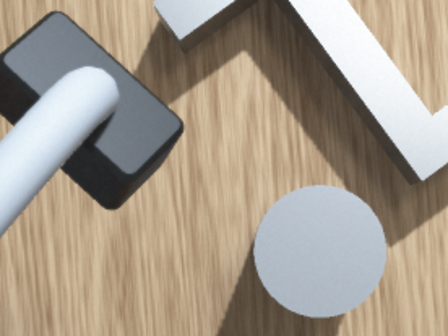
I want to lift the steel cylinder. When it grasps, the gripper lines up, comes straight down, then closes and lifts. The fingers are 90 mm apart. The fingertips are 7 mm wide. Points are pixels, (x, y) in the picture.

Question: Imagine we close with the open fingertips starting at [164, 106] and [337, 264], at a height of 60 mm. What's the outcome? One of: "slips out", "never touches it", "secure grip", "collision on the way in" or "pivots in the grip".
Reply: collision on the way in
